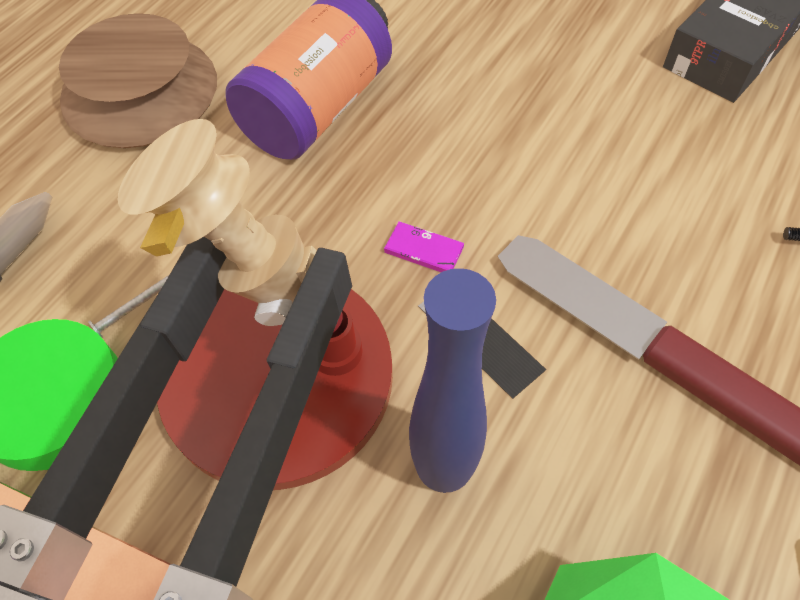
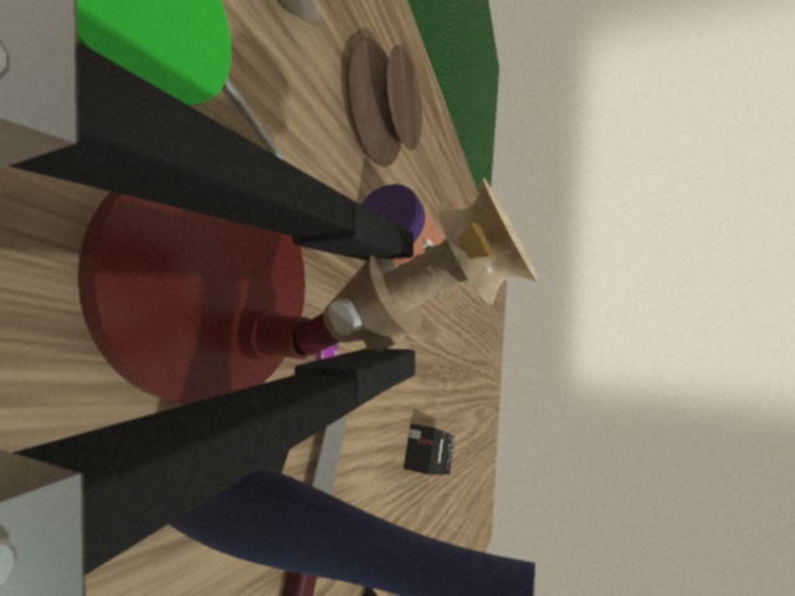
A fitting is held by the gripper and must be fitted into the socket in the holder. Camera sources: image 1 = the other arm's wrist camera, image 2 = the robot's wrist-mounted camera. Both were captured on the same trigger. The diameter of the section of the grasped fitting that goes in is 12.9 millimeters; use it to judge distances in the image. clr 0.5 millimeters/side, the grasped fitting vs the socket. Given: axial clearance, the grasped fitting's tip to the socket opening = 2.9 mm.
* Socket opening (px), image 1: [329, 321]
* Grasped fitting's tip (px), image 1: [328, 321]
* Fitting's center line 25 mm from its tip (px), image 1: [288, 283]
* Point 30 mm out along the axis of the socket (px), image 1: [319, 278]
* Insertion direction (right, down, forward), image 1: [0.03, 0.51, 0.86]
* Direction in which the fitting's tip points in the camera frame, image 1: [0.47, 0.54, 0.70]
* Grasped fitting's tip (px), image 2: [307, 340]
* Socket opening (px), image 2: [303, 338]
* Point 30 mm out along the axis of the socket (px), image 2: [370, 343]
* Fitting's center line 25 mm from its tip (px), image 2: [356, 313]
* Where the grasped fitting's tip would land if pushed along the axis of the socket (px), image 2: [301, 339]
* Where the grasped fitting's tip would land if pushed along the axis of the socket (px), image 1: [329, 325]
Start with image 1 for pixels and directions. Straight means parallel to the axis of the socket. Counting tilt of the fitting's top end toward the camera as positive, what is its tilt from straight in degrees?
-13°
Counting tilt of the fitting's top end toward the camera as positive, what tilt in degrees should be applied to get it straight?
13°
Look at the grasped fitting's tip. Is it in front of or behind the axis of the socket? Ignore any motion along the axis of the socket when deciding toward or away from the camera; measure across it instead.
In front
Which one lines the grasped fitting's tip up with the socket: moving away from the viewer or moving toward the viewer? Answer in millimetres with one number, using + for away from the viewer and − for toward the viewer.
1.6
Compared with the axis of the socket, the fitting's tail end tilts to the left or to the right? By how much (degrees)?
24° left
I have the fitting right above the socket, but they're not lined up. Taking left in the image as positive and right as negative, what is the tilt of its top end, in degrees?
24°
